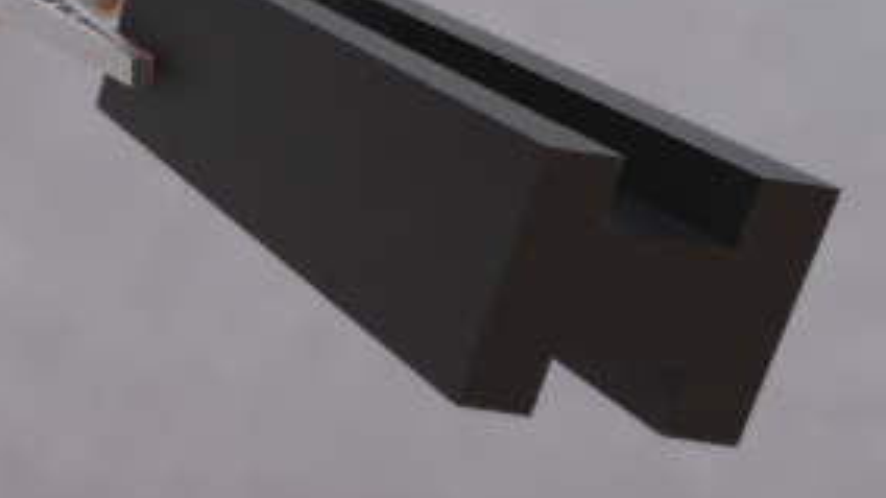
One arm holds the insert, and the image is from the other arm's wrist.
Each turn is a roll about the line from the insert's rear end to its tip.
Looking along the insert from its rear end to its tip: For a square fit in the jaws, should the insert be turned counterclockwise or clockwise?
clockwise
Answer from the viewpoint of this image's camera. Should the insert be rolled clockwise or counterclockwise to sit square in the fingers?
counterclockwise
